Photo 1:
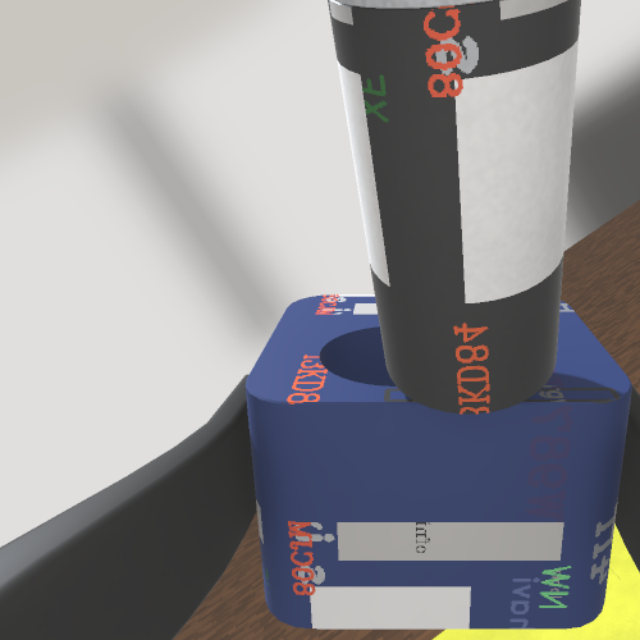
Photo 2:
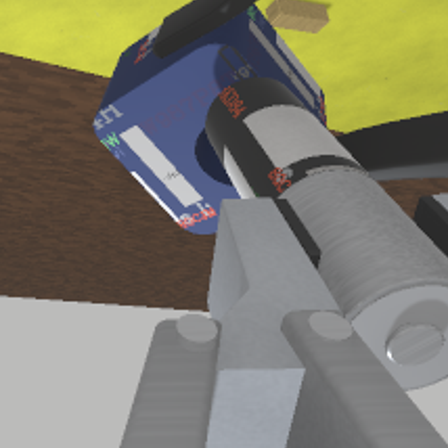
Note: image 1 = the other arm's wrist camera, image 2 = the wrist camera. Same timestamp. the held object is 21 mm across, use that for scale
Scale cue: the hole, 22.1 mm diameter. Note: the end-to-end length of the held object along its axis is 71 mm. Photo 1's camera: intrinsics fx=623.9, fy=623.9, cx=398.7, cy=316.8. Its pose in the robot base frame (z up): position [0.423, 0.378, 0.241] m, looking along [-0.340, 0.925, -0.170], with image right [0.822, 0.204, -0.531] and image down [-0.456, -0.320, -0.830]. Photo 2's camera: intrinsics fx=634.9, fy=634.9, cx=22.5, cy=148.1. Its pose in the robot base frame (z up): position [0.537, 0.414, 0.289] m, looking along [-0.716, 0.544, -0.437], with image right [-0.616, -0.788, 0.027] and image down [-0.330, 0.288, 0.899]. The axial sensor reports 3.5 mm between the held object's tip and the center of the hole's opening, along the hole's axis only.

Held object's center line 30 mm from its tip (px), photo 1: x=458, y=117
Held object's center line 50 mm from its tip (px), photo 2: x=346, y=249
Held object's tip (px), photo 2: x=250, y=118
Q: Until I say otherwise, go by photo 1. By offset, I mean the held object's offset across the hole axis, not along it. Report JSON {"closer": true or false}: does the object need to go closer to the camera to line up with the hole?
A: {"closer": false}
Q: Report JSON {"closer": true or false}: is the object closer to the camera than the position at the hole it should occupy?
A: {"closer": true}
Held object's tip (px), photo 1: x=469, y=353
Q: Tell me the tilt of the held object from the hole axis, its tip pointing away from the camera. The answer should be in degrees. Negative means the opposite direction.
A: 19
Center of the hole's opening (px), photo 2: x=240, y=152
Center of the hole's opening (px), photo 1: x=398, y=352
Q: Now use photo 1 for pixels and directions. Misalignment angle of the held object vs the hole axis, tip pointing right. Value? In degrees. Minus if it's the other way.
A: 5
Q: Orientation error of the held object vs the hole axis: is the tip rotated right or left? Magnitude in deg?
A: Right, 5 degrees
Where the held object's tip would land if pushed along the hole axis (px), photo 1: x=468, y=379
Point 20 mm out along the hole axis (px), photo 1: x=398, y=209
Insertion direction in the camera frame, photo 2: [0.31, -0.58, 0.75]
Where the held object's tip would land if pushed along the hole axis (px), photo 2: x=251, y=110
